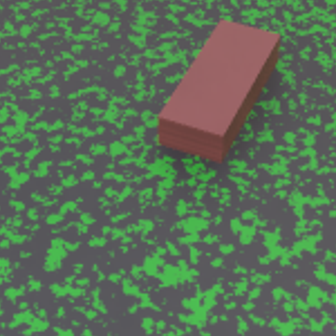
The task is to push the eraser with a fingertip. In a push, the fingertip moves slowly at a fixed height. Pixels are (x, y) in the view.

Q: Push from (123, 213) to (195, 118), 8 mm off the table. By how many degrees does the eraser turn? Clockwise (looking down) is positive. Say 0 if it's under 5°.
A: 0
